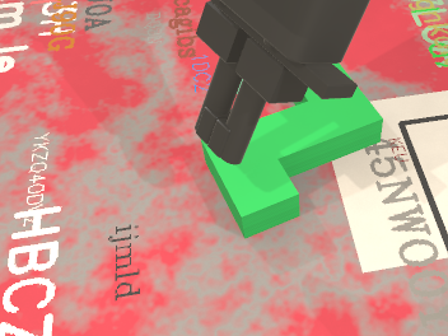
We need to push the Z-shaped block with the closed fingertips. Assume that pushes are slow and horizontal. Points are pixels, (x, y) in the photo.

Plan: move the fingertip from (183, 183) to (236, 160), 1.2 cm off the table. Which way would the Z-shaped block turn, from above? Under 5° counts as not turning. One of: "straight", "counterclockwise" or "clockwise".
straight

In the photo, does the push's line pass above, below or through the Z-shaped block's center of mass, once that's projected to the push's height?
Through it

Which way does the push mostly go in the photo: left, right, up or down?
right
